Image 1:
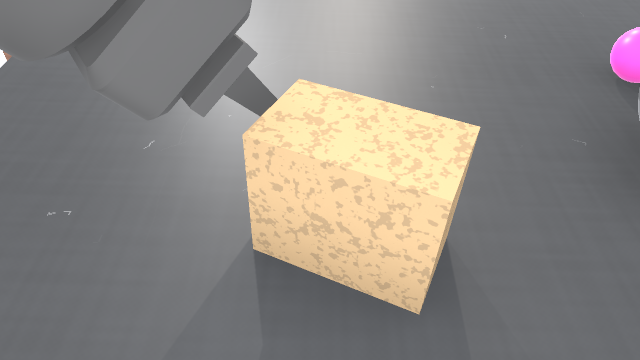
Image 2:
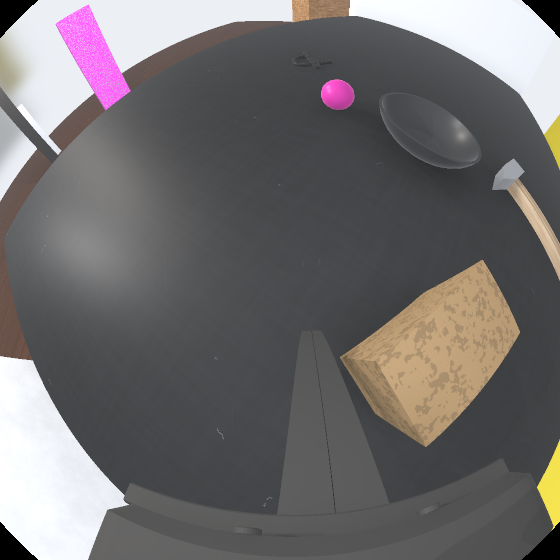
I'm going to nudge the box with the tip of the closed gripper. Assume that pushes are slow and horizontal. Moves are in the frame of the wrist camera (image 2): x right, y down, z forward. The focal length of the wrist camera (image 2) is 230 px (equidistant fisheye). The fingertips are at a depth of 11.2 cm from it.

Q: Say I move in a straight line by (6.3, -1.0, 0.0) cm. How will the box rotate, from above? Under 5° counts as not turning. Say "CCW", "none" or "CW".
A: CW

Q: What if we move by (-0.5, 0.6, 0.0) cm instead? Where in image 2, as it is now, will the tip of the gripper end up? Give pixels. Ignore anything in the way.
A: (301, 345)

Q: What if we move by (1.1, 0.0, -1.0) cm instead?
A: (337, 338)

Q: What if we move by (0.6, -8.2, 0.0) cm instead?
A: (320, 176)

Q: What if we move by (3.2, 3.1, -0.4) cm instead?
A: (369, 388)

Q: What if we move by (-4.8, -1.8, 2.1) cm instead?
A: (224, 295)
